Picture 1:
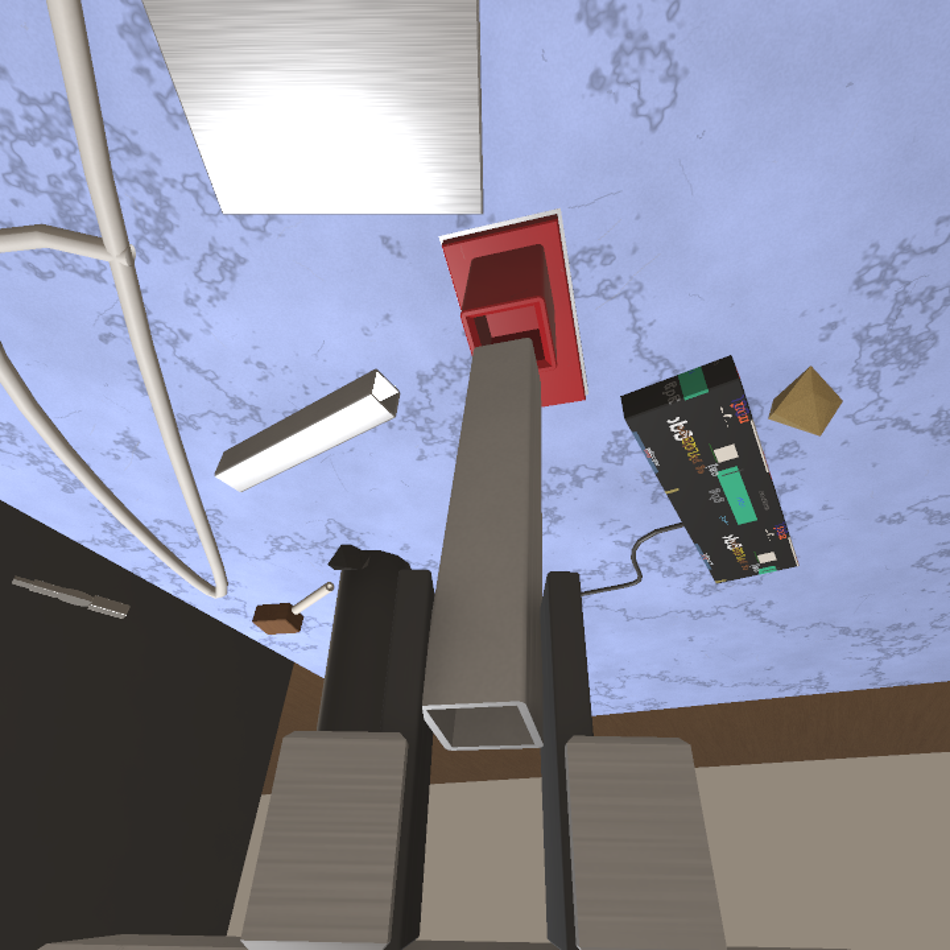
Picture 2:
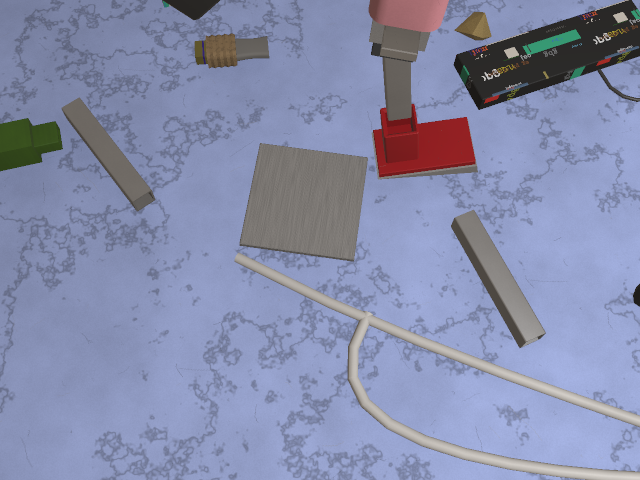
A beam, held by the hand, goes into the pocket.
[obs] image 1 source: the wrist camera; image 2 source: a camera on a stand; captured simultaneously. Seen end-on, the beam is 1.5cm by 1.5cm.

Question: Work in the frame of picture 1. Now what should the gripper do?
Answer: It's lined up and straight, so guide it straight in.
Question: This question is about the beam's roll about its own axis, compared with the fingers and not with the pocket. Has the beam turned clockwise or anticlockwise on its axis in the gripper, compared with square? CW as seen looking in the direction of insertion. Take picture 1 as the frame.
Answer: Anticlockwise
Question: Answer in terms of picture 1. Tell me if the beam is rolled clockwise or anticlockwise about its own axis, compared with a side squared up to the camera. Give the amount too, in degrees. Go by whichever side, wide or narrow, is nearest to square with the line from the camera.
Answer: Anticlockwise, 16 degrees
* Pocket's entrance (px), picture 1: (509, 342)
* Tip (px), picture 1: (507, 367)
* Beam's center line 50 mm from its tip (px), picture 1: (497, 509)
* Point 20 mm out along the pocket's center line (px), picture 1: (507, 383)
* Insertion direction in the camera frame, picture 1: [0.06, -0.69, 0.72]
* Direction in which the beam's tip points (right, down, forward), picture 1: [0.07, -0.69, 0.72]
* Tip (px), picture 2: (398, 109)
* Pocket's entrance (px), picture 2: (399, 120)
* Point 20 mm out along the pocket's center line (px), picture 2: (398, 103)
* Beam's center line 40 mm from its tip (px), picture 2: (396, 72)
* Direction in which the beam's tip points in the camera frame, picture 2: [0.12, 0.38, 0.92]
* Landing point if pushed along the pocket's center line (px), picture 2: (398, 120)
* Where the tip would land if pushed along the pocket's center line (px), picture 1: (509, 341)
